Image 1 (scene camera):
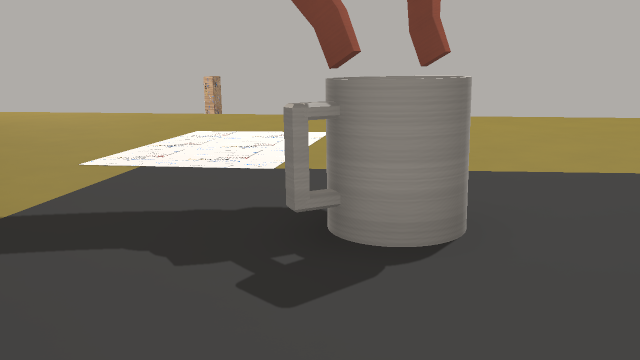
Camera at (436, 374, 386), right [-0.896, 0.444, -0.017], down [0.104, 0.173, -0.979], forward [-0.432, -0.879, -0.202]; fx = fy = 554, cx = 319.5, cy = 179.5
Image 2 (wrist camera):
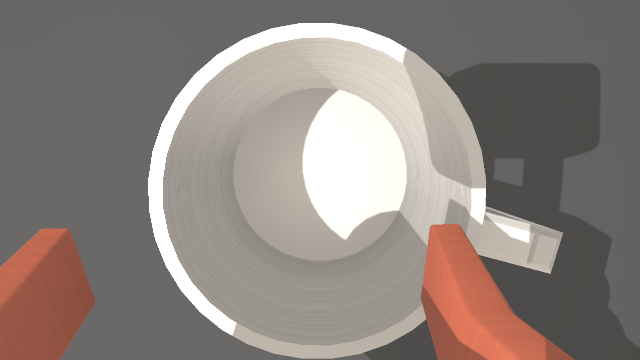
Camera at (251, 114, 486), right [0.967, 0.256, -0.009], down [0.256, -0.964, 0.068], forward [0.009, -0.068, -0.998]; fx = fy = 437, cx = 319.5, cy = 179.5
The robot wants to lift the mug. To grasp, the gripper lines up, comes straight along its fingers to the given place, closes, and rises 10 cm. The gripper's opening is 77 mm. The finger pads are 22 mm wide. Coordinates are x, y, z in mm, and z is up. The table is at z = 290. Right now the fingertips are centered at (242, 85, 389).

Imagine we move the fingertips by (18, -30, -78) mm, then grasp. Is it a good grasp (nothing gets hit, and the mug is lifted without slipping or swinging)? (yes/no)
no

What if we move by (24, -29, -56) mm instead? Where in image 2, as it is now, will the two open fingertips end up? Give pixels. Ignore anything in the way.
(217, 319) and (431, 317)

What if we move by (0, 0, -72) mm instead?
(185, 218) and (382, 216)

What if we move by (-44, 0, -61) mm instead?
(58, 192) and (268, 189)

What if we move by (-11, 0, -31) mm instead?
(104, 230) and (363, 227)
